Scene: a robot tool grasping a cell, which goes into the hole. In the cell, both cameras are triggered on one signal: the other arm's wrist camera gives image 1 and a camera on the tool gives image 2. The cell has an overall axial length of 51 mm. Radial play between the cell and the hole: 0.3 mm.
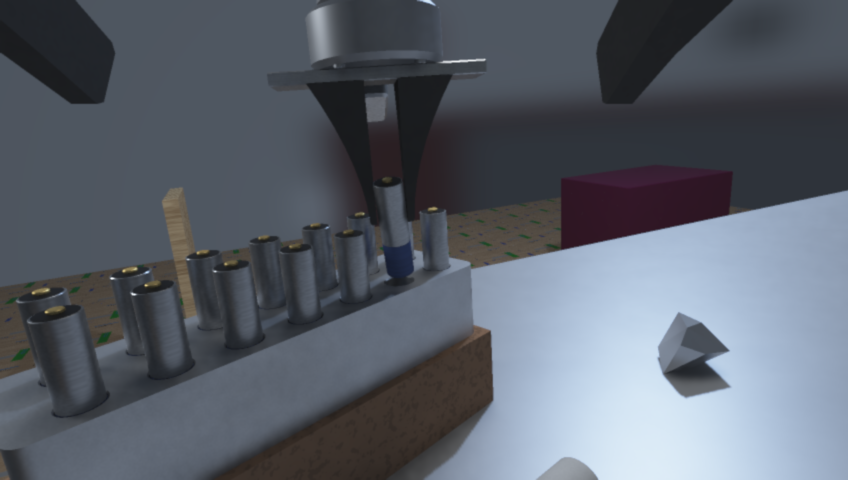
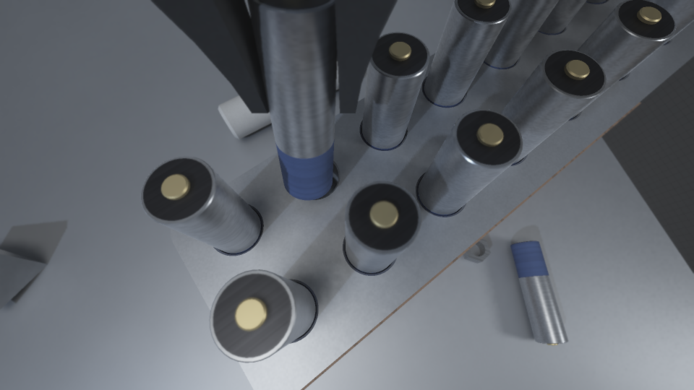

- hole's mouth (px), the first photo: (399, 280)
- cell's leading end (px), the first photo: (400, 271)
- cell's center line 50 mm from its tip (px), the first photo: (387, 181)
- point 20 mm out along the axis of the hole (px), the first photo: (396, 243)
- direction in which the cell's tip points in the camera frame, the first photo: [0.10, 0.88, 0.47]
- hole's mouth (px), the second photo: (314, 176)
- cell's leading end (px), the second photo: (308, 180)
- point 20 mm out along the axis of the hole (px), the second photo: (306, 142)
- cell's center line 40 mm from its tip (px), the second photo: (298, 50)
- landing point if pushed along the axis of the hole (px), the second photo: (309, 185)
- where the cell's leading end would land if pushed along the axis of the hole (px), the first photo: (401, 278)

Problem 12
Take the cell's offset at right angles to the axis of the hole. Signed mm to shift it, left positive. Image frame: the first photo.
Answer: 1.1 mm

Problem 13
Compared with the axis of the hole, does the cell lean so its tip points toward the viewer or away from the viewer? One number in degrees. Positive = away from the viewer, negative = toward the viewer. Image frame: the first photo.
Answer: 13

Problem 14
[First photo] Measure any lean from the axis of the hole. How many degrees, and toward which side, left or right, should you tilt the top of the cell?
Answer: 3 degrees, right

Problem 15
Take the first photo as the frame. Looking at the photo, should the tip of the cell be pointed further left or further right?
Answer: It should be pointed further left.

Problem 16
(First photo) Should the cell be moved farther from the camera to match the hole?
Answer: No

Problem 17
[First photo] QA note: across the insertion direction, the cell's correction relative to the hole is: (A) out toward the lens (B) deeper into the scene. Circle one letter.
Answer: A
